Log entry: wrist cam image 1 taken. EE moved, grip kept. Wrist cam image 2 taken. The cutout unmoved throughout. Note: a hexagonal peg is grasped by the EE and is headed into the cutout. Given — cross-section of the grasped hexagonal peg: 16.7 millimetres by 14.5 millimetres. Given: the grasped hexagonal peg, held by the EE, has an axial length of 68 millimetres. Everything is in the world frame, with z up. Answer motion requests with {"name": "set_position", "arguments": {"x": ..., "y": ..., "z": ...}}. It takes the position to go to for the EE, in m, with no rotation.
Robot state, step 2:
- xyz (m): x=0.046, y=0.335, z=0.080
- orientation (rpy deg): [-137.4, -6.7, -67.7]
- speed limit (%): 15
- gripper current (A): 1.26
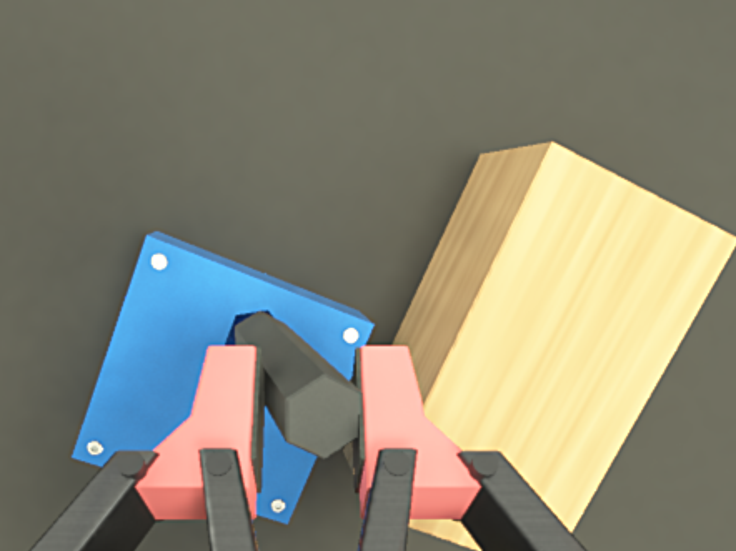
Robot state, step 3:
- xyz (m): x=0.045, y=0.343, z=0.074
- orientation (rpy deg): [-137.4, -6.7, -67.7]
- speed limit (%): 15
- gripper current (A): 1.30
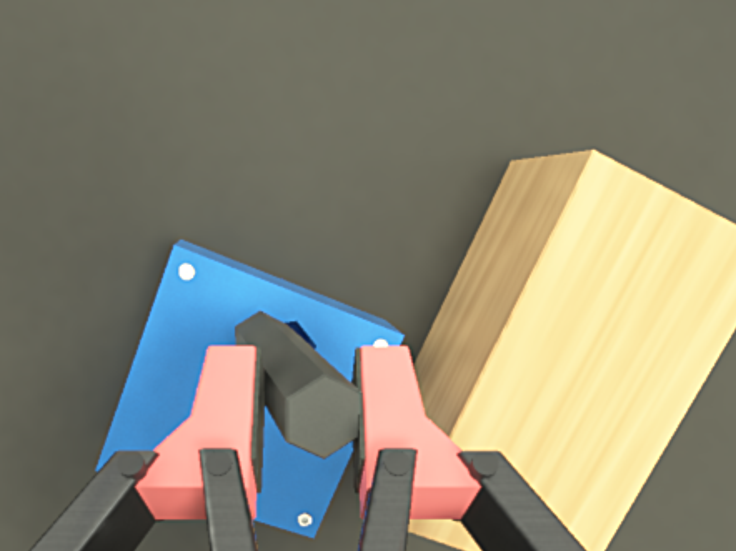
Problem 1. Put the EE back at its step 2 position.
{"name": "set_position", "arguments": {"x": 0.046, "y": 0.335, "z": 0.080}}
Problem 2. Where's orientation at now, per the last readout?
[-137.4, -6.7, -67.7]
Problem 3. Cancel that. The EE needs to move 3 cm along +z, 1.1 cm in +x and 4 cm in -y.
{"name": "set_position", "arguments": {"x": 0.056, "y": 0.303, "z": 0.104}}
